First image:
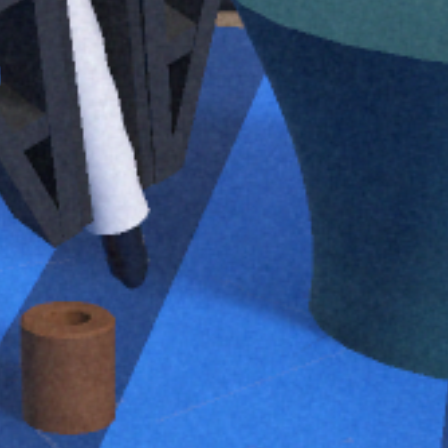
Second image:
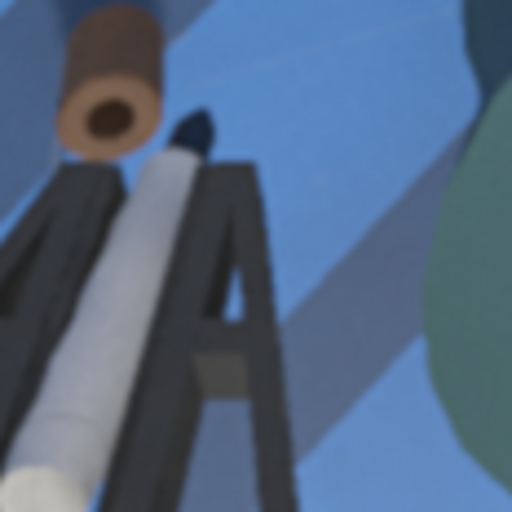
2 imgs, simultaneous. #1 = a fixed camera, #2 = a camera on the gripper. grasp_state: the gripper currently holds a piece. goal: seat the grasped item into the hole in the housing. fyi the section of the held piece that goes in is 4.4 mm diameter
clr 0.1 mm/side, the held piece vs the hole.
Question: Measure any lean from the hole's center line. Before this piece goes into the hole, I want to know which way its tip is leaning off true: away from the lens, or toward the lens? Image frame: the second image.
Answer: Toward the lens

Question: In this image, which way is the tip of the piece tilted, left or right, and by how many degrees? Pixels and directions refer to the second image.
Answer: Right, 18 degrees

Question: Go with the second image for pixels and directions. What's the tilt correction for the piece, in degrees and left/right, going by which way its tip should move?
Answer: 18° left
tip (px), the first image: [134, 283]
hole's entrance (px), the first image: [67, 316]
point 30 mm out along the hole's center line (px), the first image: [62, 19]
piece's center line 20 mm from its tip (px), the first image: [86, 111]
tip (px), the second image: [201, 116]
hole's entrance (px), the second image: [110, 119]
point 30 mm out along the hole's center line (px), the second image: [88, 396]
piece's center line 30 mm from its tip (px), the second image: [80, 408]
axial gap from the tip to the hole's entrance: 2 mm
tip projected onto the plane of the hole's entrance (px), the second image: [201, 103]
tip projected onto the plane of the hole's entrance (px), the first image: [134, 300]

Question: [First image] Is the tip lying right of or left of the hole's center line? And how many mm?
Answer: right, 7 mm

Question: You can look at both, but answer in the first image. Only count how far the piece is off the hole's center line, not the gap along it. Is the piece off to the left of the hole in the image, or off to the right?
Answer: It's off to the right.
